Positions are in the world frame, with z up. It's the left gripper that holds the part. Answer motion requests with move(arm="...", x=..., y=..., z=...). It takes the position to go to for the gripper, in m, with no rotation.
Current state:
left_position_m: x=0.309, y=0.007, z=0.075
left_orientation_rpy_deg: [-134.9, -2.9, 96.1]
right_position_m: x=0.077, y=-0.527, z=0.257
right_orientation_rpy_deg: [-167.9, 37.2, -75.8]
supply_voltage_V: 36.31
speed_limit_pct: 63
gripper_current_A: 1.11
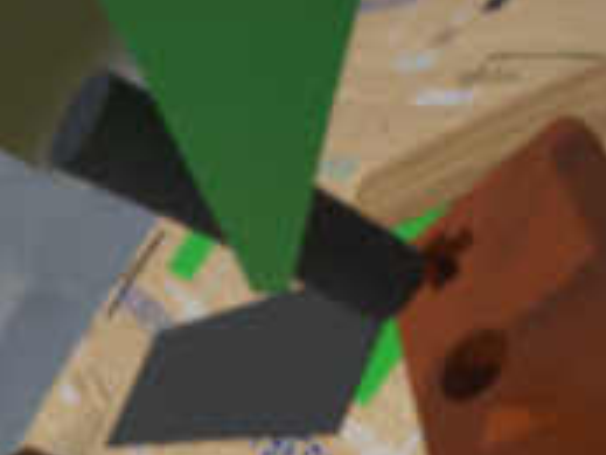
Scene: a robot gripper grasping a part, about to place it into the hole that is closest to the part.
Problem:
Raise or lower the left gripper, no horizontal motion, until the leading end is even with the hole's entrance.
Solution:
move(arm="left", x=0.309, y=0.007, z=0.059)
